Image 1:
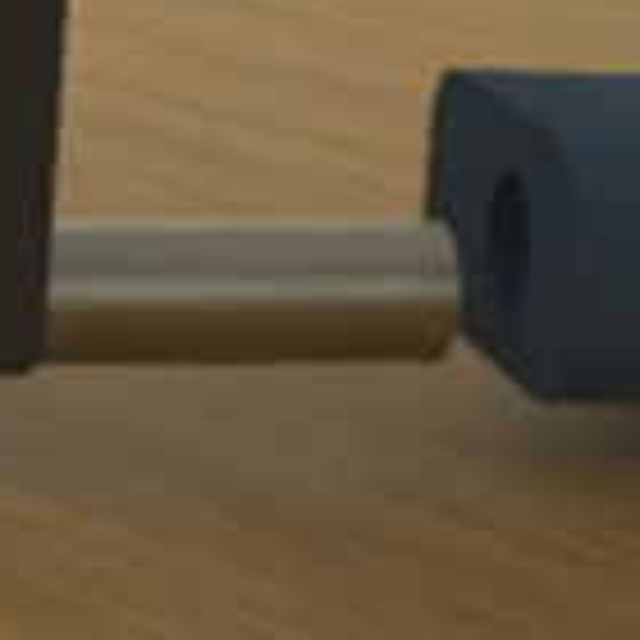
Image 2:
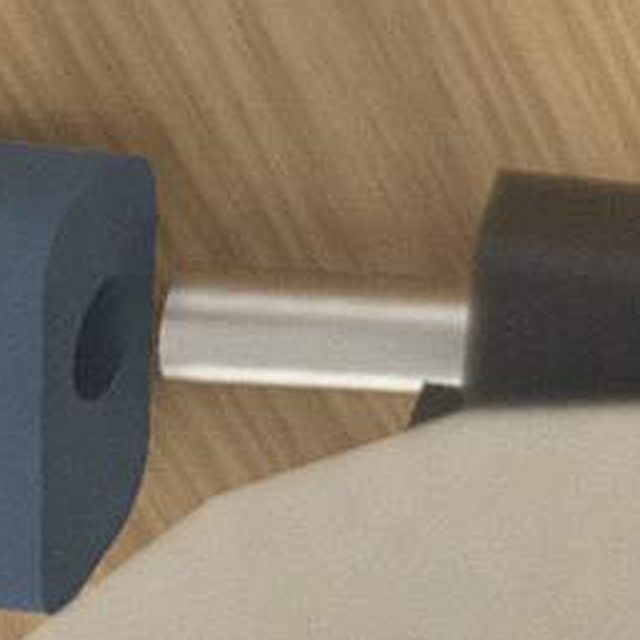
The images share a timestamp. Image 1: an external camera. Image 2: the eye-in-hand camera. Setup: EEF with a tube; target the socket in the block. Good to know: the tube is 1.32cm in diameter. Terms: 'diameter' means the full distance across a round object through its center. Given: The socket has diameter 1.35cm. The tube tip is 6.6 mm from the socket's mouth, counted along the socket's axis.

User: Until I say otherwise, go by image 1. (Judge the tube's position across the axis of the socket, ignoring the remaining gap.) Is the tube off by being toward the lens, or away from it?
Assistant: Away from the lens, 1 mm.

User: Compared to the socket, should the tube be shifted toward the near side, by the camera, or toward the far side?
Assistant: Toward the near side, 1 mm.

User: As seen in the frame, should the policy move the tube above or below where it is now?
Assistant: Above

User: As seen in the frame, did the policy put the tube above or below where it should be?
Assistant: Below

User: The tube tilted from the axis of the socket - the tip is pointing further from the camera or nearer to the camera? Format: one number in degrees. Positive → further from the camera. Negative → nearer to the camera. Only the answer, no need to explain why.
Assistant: 2.4

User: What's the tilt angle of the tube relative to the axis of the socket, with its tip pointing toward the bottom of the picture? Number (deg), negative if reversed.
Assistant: -1.3

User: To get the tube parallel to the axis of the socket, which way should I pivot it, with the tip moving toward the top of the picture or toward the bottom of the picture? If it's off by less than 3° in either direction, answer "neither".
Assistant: neither
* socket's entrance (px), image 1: (507, 242)
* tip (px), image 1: (436, 291)
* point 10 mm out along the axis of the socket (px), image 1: (404, 240)
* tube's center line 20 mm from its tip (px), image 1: (231, 292)
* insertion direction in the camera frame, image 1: [0.98, 0.05, 0.20]
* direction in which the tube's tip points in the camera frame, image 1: [0.97, 0.03, 0.25]
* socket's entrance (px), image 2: (105, 336)
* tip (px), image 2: (183, 320)
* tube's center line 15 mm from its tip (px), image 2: (316, 328)
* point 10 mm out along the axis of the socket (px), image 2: (197, 346)
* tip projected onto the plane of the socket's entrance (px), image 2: (125, 314)
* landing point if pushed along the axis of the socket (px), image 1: (503, 293)

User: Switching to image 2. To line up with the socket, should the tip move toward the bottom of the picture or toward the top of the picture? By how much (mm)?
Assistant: 2 mm down

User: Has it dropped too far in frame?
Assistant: No
